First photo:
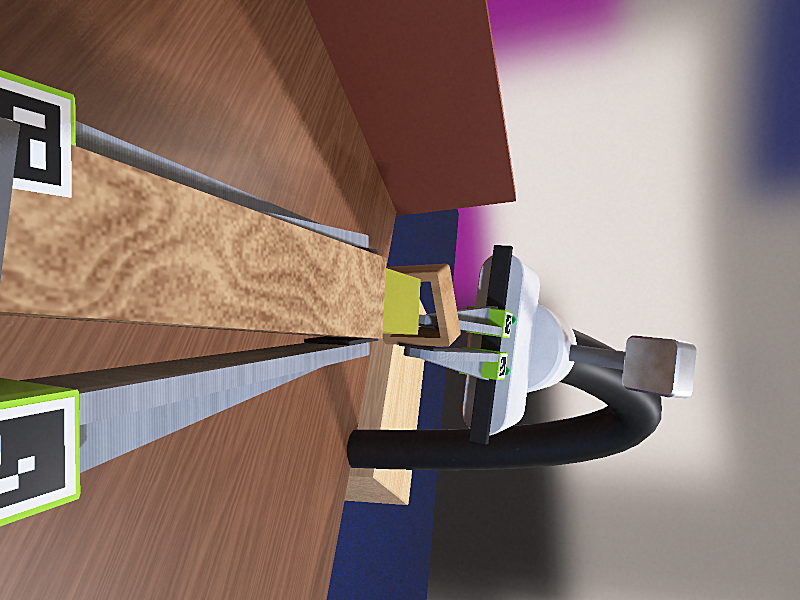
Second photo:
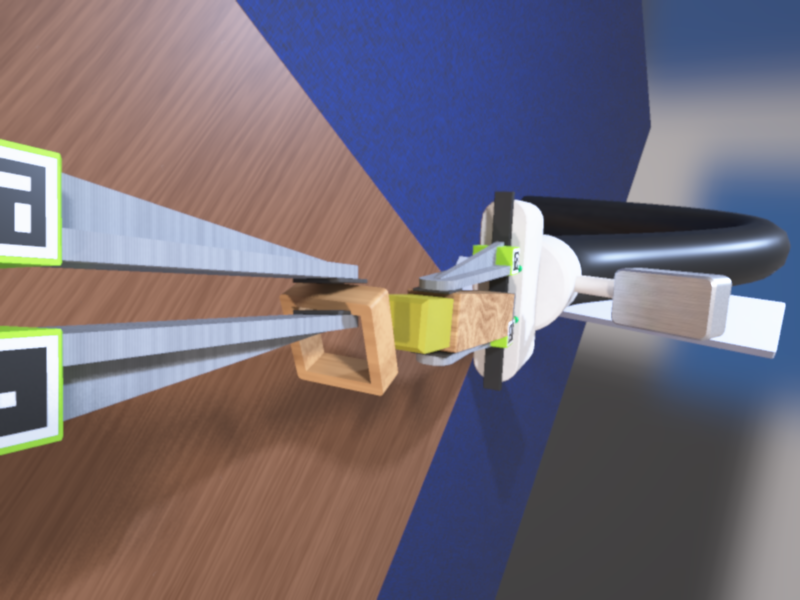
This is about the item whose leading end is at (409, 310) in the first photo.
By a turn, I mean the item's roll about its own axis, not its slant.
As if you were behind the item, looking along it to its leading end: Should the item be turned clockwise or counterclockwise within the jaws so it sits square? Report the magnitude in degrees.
counterclockwise, 7 degrees
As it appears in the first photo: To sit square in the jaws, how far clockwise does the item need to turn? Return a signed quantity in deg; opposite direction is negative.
+7
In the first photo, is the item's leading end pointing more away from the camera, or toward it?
toward
